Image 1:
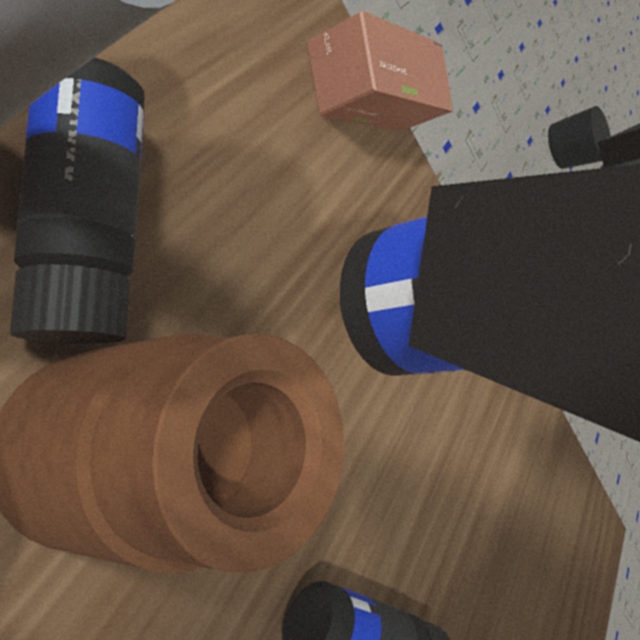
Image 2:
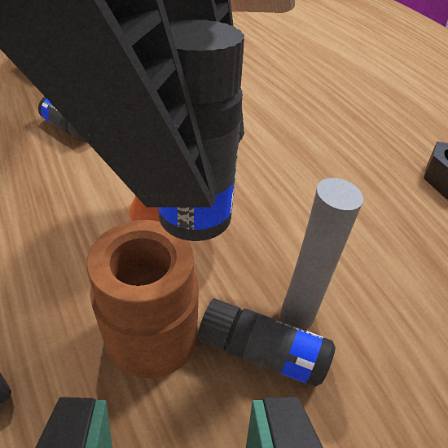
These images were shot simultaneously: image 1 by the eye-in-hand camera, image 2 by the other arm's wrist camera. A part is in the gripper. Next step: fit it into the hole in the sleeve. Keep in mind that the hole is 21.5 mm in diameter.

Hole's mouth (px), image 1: [264, 448]
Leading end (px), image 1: [380, 304]
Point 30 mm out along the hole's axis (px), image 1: [409, 449]
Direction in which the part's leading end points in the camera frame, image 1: [-0.80, 0.13, 0.58]
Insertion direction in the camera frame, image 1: [-0.80, 0.13, 0.58]
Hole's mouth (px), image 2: [139, 257]
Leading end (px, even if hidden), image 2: [195, 219]
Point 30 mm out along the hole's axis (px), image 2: [131, 191]
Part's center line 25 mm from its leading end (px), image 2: [195, 148]
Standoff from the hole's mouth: 25.7 mm
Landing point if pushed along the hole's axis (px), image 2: [194, 274]
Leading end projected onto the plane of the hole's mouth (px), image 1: [263, 325]
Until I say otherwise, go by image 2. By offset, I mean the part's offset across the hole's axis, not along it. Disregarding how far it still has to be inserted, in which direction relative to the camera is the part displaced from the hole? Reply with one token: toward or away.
toward
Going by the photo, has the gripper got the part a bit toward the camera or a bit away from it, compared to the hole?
A bit toward the camera, 9.2 mm.
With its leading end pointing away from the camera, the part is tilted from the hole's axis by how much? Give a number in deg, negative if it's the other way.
0.0
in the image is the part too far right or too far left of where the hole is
too far right
